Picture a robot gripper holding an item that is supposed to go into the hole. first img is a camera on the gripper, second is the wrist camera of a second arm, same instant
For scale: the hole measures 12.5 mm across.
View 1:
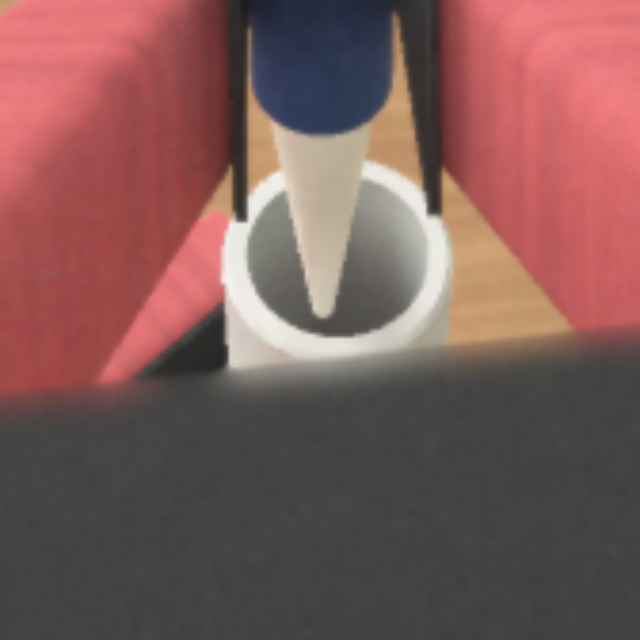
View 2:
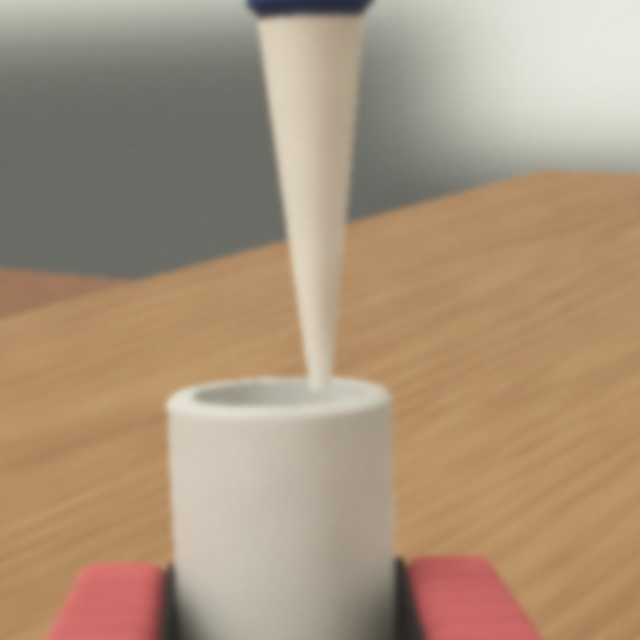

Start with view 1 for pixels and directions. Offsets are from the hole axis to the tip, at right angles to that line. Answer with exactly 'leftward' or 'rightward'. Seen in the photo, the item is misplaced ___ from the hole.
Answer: leftward

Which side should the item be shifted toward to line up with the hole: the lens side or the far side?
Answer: the far side

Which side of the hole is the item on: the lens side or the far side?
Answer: the lens side
